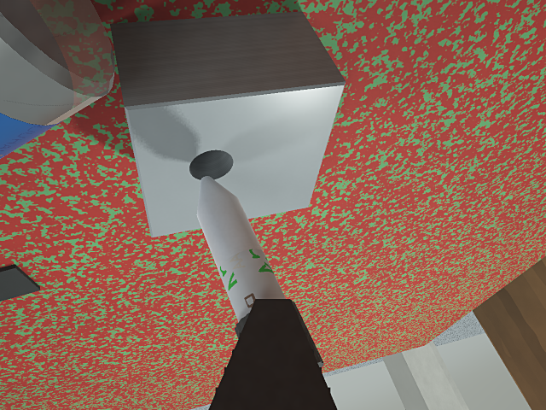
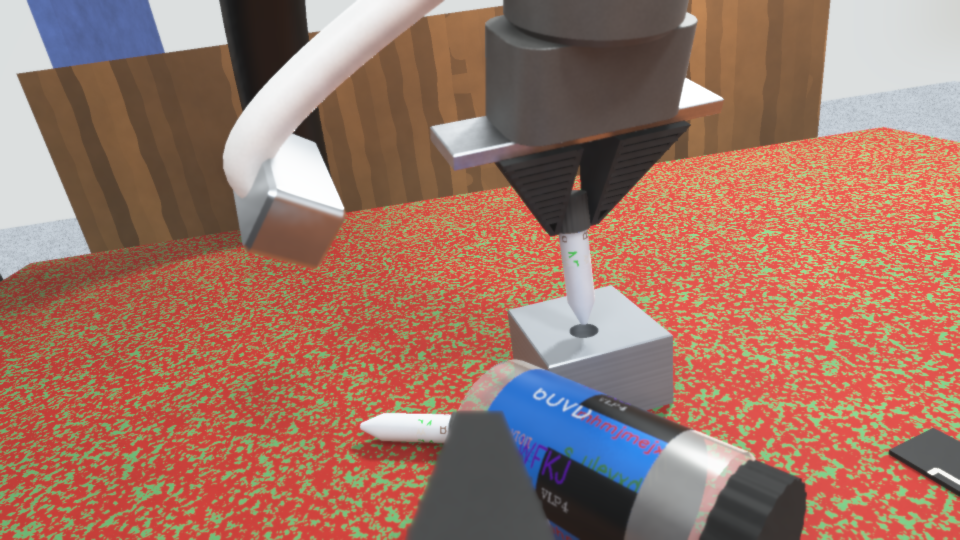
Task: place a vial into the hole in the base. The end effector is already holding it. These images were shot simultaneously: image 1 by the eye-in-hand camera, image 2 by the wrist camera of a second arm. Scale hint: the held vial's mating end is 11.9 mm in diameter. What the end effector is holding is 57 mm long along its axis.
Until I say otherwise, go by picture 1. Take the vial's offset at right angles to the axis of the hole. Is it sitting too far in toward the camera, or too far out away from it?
Too far in toward the camera

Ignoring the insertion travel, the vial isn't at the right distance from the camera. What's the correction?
Move it farther from the camera.

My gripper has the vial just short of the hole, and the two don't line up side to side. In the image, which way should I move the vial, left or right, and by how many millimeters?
Right, 3 mm

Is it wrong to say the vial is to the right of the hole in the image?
Yes

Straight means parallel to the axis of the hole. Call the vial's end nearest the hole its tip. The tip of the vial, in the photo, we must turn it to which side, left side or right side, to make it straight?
right

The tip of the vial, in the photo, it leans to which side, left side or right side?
left

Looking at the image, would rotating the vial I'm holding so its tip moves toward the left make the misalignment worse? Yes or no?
Yes
